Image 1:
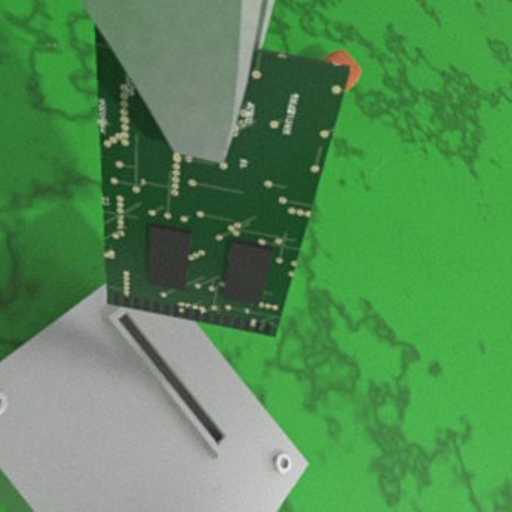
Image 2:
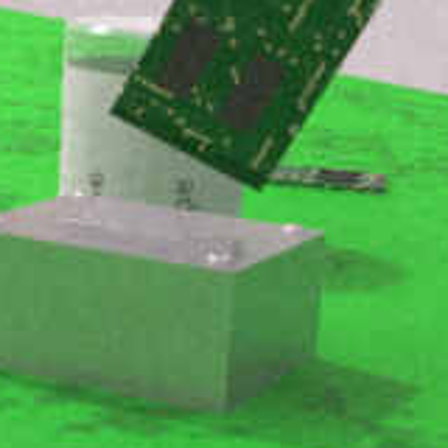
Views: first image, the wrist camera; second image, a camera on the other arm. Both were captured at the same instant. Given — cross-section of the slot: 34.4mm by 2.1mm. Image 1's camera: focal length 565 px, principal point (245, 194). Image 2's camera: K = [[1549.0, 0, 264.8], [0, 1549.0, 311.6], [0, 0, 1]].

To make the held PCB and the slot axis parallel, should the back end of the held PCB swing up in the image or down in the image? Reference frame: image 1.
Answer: Down

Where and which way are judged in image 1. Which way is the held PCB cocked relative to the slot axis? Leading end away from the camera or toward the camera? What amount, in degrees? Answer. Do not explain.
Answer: Away, 8 degrees

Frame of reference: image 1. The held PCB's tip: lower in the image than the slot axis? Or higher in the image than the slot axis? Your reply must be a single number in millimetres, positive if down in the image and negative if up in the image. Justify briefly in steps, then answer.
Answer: Leading end at (191, 318), slot at (171, 377)
Gap along the axis ≈ 17.1 mm
Pushed straight in, it lands at (159, 337)
Its miss has a component of 41.1 px up in the image
Scale that way ≈ 4.64 px/mm
Offset = 41.1 / 4.64 = 8.9 mm
Answer: -8.9

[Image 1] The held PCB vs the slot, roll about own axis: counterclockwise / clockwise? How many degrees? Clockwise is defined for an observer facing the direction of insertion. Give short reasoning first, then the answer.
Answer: Across its leading end, its midline runs from (108, 301) to (275, 334)
Matched to the slot, that would run from (131, 273) to (260, 368)
So it's rolled about 29° counterclockwise
Answer: Counterclockwise, 29 degrees
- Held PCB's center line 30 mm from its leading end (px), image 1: (204, 207)
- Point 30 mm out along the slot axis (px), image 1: (239, 347)
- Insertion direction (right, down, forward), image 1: [-0.50, 0.42, 0.76]
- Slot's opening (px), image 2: (151, 228)
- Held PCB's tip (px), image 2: (185, 152)
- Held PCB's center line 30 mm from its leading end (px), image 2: (262, 25)
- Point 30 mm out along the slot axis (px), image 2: (159, 81)
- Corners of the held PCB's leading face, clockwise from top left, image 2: (109, 111), (259, 190), (259, 193), (108, 114)
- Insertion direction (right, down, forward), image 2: [-0.07, 0.96, 0.25]
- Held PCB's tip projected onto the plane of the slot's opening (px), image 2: (180, 237)

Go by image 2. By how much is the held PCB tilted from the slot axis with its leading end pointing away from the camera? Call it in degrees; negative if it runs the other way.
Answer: 14

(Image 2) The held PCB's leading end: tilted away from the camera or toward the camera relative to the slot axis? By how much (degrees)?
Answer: Away, 14 degrees
